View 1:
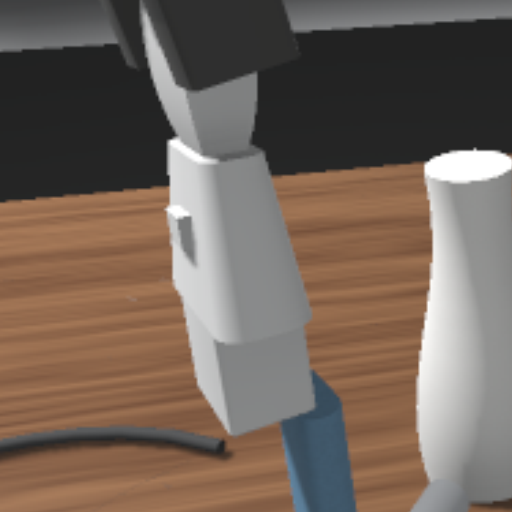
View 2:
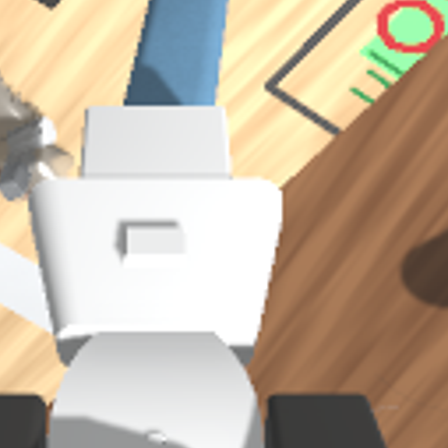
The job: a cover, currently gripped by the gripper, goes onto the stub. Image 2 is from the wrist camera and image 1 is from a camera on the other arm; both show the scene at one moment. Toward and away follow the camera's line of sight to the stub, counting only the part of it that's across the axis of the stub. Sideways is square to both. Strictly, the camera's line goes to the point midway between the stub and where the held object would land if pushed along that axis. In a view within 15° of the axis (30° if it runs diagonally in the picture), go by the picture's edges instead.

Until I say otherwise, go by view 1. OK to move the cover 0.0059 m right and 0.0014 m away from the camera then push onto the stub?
No. Tilt the cover's rear end 7° toward the camera, pivoting on its leading end. Twist it 3° counterclockwise, as seen from its rear end. Then make that move, and guide it straight on.
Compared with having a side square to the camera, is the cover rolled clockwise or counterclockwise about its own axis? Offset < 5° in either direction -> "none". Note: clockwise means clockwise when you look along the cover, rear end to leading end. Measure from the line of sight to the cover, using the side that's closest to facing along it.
counterclockwise
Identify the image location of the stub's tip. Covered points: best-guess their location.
(306, 392)
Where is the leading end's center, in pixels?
(255, 396)
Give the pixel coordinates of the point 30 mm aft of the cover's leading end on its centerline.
(214, 154)
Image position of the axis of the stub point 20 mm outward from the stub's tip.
(284, 248)
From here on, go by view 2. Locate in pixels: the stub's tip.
(158, 164)
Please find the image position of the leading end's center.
(155, 136)
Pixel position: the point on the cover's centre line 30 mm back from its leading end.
(155, 339)
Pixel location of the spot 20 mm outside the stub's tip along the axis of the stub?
(135, 283)
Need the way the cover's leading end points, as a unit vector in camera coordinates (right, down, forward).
[0.00, -0.51, 0.86]
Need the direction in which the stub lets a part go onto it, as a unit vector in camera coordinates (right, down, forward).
[0.12, -0.48, 0.87]
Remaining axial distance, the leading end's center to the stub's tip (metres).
0.0020 m
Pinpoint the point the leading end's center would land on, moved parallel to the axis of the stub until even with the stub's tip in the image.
(157, 125)
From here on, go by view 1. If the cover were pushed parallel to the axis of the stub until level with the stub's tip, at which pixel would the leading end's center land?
(257, 410)
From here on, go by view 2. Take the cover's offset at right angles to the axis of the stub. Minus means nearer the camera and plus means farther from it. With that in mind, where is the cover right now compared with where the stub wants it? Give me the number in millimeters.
-6.0 mm
